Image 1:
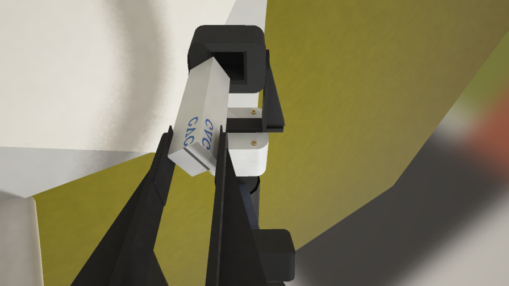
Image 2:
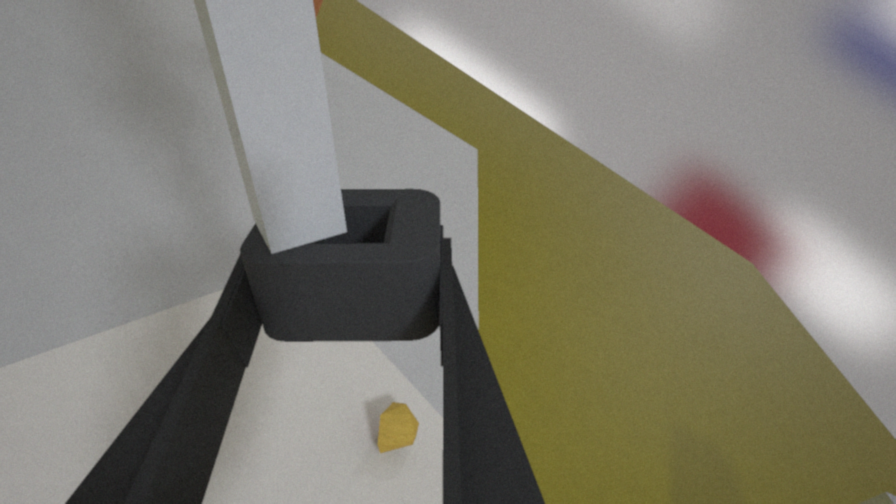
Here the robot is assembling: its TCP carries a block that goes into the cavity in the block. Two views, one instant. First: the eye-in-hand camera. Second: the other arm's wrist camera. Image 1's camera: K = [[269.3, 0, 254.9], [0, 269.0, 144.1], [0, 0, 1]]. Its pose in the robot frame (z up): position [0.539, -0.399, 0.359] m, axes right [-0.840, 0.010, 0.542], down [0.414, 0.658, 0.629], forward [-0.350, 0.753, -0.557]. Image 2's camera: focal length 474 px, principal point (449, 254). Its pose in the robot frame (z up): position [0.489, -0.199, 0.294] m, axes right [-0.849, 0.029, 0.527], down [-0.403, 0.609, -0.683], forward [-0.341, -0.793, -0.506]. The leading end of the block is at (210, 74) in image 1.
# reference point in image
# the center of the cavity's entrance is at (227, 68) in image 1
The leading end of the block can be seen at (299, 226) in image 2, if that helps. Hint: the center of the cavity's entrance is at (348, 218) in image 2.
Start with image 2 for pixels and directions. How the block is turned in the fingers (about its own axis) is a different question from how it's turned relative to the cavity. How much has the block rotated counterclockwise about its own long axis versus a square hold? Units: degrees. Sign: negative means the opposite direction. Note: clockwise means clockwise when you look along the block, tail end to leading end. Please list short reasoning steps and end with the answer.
Across its leading end, its midline runs from (262, 236) to (334, 216)
Square in the fingers, that would run from (263, 226) to (335, 226)
So it's rolled about 31° counterclockwise
So: +31

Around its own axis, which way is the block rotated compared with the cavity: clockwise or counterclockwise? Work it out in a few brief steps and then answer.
Across its leading end, its midline runs from (262, 236) to (334, 216)
Matched to the cavity, that would run from (263, 226) to (335, 226)
So it's rolled about 31° counterclockwise
So: Counterclockwise

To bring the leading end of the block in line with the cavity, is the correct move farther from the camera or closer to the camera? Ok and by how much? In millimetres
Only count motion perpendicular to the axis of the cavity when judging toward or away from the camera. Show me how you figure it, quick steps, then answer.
Image 2: leading end at (299, 226), cavity at (348, 218)
Image 1: leading end at (210, 74), cavity at (227, 68)
Let g be the gap along the axis, d the offset away from image 2's camera, and s the offset to the right in image 2
s ≈ -12.2 mm
In image 2 it looks -0.5 mm out along the axis: 0.87 g + 0.49 d + 0.03 s = -0.5
In image 1 it looks 5.1 mm out along the axis: 0.51 g - 0.78 d - 0.37 s = 5.1
Solving: g = 0.2 mm, d = -0.6 mm
So: 0.6 mm farther
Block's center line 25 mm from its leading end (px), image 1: (206, 97)
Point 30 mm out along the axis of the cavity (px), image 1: (225, 96)
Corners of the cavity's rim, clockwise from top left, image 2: (317, 199), (390, 199), (382, 239), (299, 239)
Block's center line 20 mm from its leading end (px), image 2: (283, 150)
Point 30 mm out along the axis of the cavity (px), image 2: (331, 101)
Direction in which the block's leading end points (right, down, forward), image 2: [0.00, 0.82, 0.57]
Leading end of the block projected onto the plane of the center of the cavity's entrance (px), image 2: (299, 226)
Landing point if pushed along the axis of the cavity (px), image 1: (210, 74)
